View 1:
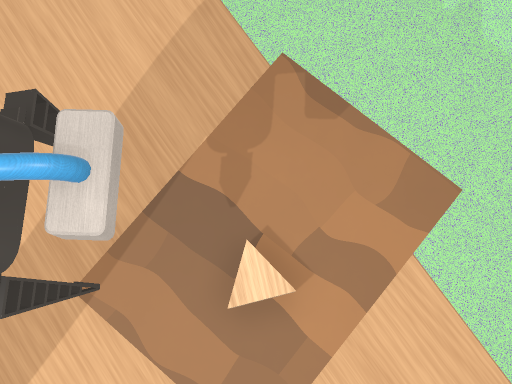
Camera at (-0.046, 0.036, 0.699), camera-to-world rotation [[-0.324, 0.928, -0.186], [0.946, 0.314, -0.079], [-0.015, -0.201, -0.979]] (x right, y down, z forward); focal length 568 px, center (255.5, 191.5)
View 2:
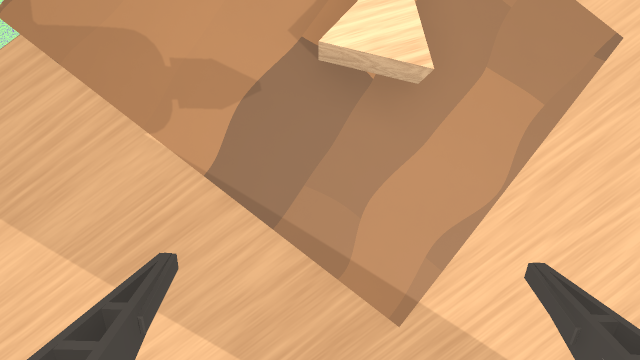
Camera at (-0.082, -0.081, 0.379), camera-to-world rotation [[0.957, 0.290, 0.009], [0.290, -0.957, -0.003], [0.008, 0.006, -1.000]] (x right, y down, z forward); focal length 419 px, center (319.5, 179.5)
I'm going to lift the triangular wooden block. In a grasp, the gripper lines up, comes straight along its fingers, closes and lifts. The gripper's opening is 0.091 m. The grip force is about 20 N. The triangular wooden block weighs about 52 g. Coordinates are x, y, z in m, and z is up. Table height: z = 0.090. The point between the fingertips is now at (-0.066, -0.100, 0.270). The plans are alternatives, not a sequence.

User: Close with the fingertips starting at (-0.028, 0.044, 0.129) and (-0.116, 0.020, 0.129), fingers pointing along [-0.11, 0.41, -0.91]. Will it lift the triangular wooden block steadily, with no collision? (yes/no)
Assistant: no

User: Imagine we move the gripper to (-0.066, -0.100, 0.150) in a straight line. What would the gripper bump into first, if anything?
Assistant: Nothing

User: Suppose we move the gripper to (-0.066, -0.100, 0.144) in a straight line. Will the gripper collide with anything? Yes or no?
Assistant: No
